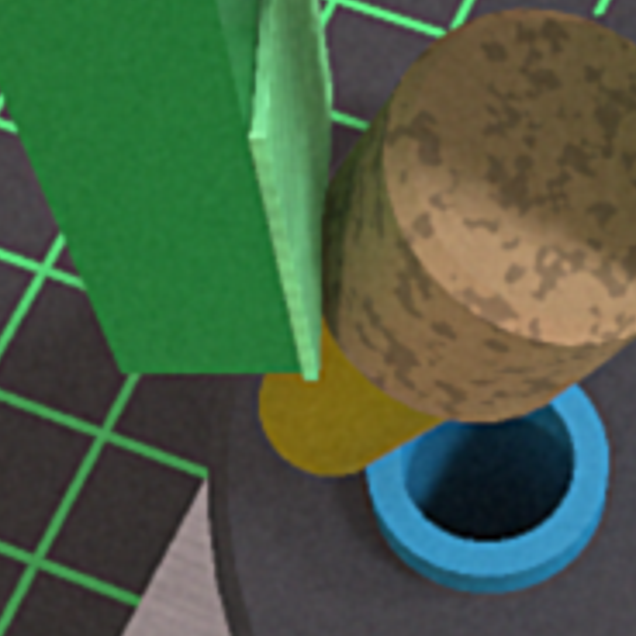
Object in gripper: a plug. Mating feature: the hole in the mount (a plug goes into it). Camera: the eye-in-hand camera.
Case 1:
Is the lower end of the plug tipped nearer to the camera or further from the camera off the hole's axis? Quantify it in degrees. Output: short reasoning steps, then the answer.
Lower end at [328, 406]
30 mm back along its center line: [464, 267]
If it were straight, that would be at [284, 196]
The difference has a component of 74.6 px nearer to the camera
At about 15.74 px/mm, that's 74.6 / 15.74 = 4.7 mm
Its top leans asin(4.7 / 30) = 9° that way, so its lower end points further from the camera
Answer: Further, 9 degrees
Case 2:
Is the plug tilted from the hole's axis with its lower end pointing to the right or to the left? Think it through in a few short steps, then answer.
Lower end at [328, 406]
30 mm back along its center line: [464, 267]
If it were straight, that would be at [284, 196]
The difference has a component of 170.0 px to the right
At about 17.92 px/mm, that's 170.0 / 17.92 = 9.5 mm
Its top leans asin(9.5 / 30) = 18° that way, so its lower end points to the left
Answer: Left
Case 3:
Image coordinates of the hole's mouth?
[487, 459]
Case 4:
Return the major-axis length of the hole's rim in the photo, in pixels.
175 px
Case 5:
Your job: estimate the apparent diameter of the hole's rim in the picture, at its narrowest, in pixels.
163 px
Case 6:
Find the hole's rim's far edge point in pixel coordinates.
[476, 379]
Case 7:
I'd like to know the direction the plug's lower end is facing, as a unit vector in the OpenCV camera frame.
[-0.33, 0.33, 0.88]
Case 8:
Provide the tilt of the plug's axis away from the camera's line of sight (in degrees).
21 degrees
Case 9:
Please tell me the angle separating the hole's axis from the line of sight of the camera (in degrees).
21 degrees
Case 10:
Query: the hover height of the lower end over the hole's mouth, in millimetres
10.9 mm
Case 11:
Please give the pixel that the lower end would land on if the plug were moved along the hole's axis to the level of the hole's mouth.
[340, 463]
